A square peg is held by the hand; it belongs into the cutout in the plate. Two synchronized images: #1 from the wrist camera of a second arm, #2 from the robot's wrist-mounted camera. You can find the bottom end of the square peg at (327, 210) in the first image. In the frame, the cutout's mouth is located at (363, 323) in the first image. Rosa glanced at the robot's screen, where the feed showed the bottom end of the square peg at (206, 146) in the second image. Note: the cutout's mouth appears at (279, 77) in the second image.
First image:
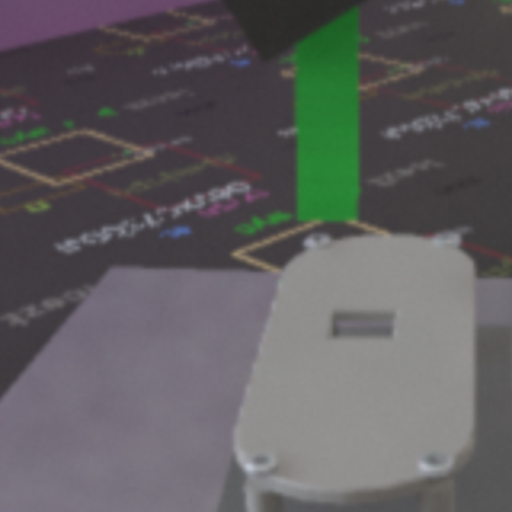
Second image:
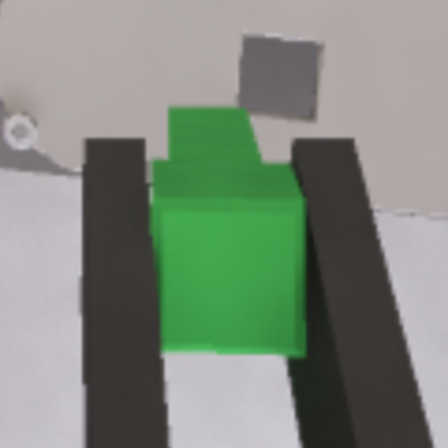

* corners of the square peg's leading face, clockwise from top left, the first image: (298, 201), (355, 201), (357, 220), (298, 220)
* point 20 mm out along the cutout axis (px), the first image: (357, 210)
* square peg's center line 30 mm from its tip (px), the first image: (326, 29)
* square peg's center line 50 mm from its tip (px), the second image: (227, 272)
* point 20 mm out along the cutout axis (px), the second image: (300, 115)
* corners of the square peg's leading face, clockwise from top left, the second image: (167, 106), (246, 107), (246, 187), (167, 185)
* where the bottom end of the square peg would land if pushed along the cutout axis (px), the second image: (197, 113)
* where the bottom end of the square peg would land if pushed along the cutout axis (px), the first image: (332, 297)
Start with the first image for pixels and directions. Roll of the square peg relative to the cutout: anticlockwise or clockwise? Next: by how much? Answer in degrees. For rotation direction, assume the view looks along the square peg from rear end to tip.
anticlockwise, 6 degrees
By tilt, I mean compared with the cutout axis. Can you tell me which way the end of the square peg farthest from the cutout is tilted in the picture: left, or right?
Right
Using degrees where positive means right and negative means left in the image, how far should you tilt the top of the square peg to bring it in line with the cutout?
-3°
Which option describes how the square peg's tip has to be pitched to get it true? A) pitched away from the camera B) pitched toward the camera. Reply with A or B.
A
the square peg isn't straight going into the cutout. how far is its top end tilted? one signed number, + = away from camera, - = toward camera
+2°
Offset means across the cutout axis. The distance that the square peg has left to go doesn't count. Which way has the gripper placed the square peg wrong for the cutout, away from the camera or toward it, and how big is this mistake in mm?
Away from the camera, 11.1 mm.
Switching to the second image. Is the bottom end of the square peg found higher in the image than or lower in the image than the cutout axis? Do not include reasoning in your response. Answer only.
lower
